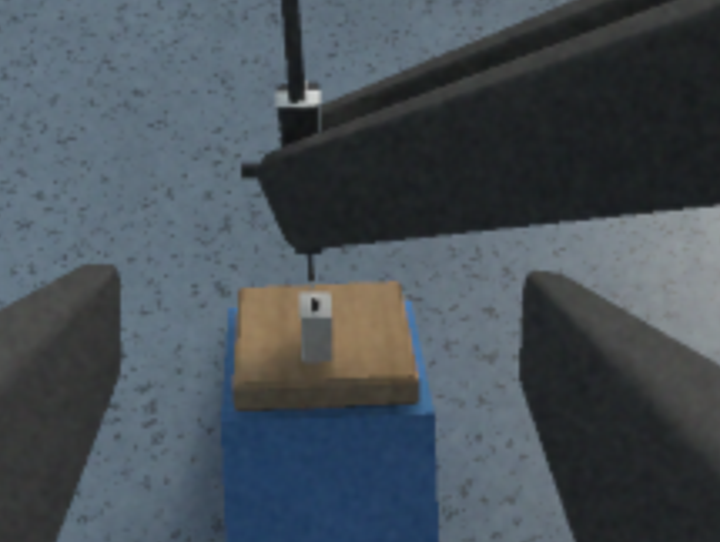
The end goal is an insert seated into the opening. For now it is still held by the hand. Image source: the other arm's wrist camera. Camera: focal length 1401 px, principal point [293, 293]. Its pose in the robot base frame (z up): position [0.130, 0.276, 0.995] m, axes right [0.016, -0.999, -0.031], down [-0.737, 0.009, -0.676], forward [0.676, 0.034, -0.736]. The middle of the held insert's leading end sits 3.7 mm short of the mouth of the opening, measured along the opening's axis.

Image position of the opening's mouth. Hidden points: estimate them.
[315, 304]
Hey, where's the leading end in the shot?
[312, 282]
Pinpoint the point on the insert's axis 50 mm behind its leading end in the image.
[290, 4]
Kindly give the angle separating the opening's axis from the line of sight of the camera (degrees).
64°
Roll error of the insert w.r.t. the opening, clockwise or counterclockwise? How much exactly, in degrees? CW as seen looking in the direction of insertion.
Can't tell exactly from this view: somewhere between 27° clockwise and 29° counterclockwise. I'd look again from closer, or from another side.
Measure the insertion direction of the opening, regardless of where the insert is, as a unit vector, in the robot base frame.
[-0.38, -0.02, -0.92]
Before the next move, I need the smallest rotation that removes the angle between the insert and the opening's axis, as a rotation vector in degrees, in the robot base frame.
[2, 7, -1]
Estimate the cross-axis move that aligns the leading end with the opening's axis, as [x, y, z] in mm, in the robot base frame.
[-1.0, -0.5, 0.4]
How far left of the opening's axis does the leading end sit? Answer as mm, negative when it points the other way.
0.4
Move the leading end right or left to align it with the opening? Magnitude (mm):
Right, 0.4 mm
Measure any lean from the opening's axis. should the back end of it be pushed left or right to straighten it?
right
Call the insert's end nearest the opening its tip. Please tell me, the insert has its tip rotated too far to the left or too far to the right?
Too far to the right.
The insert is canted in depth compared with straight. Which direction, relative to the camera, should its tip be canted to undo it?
Toward the camera
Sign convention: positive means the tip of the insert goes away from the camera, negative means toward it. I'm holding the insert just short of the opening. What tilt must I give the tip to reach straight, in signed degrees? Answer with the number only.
-7
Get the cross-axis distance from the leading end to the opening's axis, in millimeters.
1.2 mm
